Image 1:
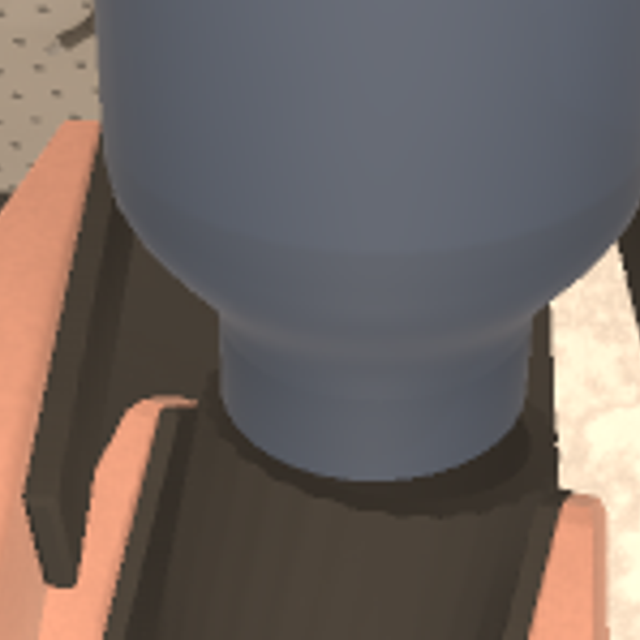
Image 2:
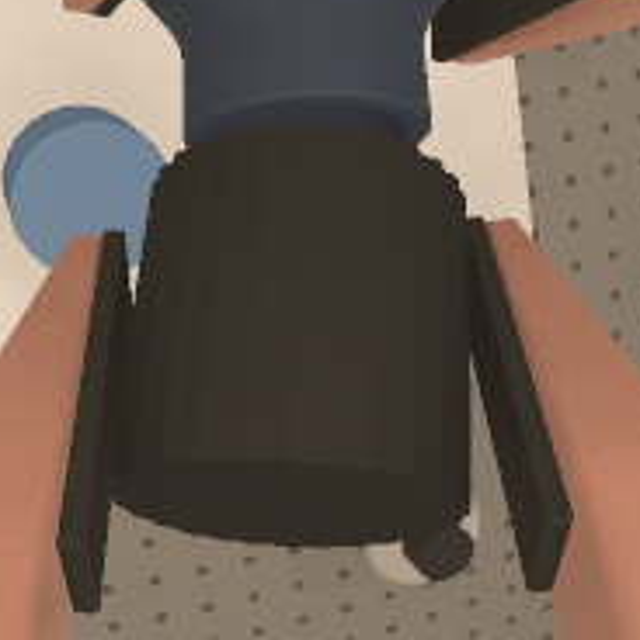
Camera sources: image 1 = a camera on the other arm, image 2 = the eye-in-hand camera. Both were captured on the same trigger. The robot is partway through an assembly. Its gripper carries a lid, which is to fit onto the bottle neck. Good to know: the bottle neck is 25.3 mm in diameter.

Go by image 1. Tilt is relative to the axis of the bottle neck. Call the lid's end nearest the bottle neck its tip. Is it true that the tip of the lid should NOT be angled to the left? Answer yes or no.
no
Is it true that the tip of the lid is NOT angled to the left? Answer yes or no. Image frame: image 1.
yes
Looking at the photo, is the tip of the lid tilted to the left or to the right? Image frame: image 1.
To the right.
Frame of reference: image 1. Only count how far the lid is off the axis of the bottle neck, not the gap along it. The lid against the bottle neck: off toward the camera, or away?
away
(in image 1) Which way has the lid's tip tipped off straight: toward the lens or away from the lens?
Away from the lens, by 11°.
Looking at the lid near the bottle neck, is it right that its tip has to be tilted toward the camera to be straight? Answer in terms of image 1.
Yes
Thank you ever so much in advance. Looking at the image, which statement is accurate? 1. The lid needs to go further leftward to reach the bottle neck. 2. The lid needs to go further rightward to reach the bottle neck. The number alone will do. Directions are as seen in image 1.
1
